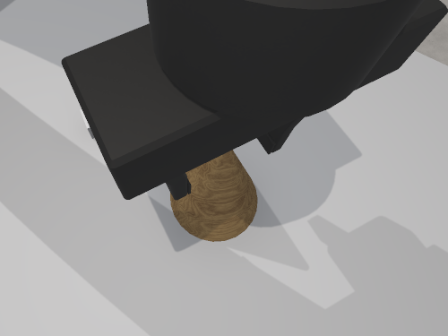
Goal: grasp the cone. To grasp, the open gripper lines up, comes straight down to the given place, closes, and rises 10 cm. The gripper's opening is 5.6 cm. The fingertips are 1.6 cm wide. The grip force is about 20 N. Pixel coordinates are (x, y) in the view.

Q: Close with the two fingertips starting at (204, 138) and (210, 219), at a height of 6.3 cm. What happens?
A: It's held firmly, and lifts cleanly.
